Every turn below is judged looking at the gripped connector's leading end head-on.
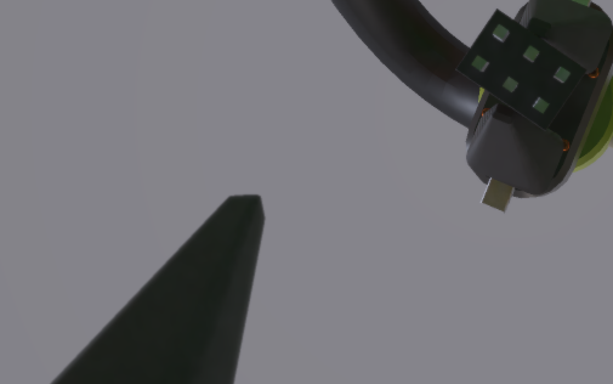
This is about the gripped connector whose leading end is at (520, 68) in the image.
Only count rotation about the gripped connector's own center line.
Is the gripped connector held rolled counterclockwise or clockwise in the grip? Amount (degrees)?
12° clockwise

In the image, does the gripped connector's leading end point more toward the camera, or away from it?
toward

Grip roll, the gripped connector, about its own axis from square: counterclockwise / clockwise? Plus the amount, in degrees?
12° clockwise
